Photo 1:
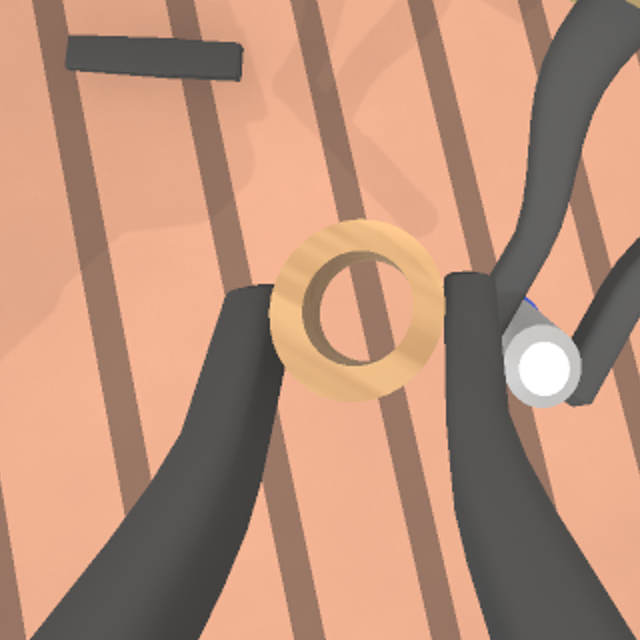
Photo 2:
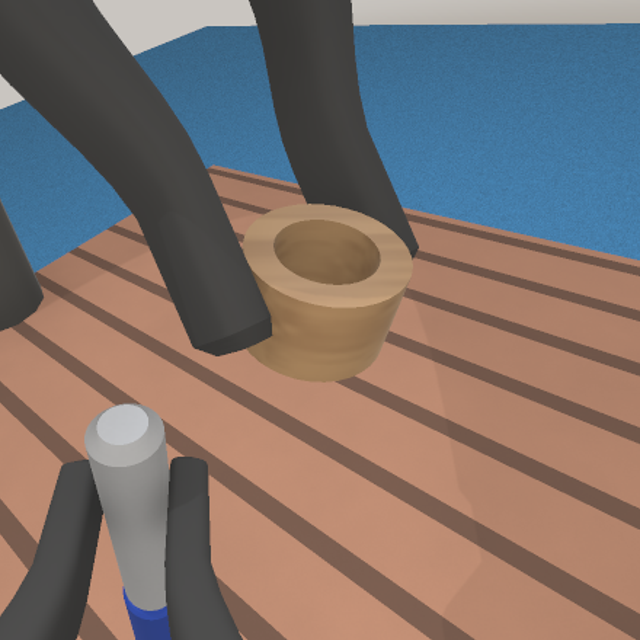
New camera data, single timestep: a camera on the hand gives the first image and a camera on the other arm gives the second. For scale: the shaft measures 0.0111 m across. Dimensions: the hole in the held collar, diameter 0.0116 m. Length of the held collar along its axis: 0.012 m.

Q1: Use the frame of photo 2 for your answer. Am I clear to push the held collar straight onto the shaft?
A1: Not yet. Swing the held collar's rear end 3° left and 7° farther from the camera, pivoting on its leading end. Shift the held collar 24.5 mm left and 4.2 mm closer to the camera. Then guide it straight on.
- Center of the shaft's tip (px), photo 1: [544, 368]
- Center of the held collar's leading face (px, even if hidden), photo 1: [368, 309]
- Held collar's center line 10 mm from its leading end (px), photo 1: [359, 307]
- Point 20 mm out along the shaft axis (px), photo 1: [568, 402]
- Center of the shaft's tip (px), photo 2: [122, 423]
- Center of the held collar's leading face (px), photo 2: [307, 325]
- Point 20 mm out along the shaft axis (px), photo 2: [100, 307]
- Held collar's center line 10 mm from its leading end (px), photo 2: [323, 263]
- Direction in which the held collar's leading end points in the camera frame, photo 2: [-0.03, 0.70, 0.71]
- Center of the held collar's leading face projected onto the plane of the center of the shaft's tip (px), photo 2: [298, 397]
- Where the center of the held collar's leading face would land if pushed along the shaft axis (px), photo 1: [378, 300]

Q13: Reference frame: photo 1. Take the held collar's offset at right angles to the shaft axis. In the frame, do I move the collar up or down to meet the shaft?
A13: down

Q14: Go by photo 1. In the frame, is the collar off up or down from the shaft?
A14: up

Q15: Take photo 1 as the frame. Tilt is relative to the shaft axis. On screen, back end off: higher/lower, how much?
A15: Higher, 7°

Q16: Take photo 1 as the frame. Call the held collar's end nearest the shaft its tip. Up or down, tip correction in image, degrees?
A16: Up 7°
